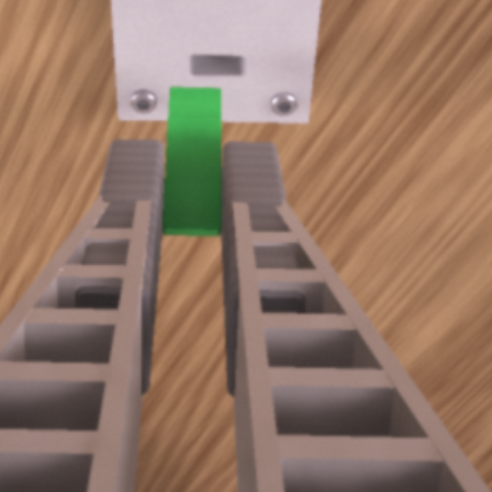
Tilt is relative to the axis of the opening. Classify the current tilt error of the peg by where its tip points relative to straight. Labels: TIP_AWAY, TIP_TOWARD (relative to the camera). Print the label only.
TIP_TOWARD
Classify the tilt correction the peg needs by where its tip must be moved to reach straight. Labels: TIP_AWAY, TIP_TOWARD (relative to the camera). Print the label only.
TIP_AWAY
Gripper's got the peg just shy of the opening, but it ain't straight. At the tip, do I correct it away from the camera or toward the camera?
Away
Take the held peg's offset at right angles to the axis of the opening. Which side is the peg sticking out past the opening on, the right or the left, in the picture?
left
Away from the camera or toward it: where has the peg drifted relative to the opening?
Toward it
